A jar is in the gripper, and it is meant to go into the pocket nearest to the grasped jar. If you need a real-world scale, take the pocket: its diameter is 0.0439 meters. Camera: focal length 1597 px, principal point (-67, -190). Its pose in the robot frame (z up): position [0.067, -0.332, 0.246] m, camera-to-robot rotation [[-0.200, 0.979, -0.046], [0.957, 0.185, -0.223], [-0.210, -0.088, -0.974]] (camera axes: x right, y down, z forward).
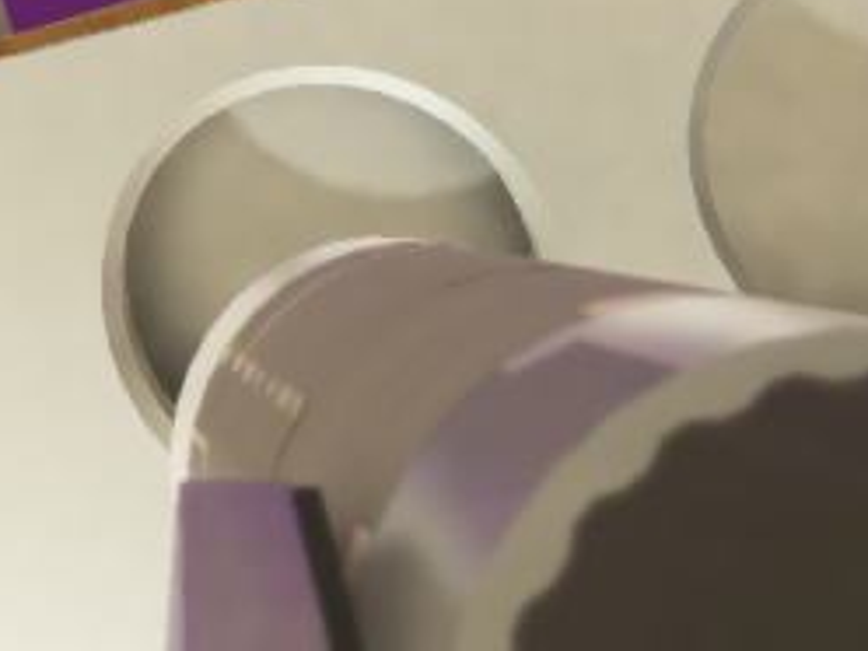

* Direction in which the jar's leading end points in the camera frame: [0.02, 0.21, 0.98]
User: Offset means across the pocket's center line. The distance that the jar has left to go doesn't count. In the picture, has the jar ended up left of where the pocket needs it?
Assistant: No
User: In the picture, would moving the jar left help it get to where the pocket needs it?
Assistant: Yes
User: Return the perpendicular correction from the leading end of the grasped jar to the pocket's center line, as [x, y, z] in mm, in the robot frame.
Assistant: [-4.1, -4.5, 0.0]
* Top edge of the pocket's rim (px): (324, 84)
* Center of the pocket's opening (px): (329, 296)
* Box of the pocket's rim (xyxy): [121, 86, 549, 513]
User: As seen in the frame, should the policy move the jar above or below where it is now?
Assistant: Above
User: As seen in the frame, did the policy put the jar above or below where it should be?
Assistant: Below
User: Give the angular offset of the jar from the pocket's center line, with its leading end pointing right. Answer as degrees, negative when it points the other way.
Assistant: -11
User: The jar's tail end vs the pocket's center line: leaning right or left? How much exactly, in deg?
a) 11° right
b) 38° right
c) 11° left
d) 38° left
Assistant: a
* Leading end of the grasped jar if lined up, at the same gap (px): (344, 400)
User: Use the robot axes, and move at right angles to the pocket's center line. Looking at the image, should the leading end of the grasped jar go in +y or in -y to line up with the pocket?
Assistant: -y
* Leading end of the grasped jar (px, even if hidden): (392, 466)
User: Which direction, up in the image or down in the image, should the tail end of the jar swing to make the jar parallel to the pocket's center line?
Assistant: Down
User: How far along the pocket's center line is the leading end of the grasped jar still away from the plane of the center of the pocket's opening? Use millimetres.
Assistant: Unclear when looking along the axis: probably 31 to 50 mm. A look from the side would settle it.
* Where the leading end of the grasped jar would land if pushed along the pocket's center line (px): (365, 346)
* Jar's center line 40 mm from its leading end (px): (582, 603)
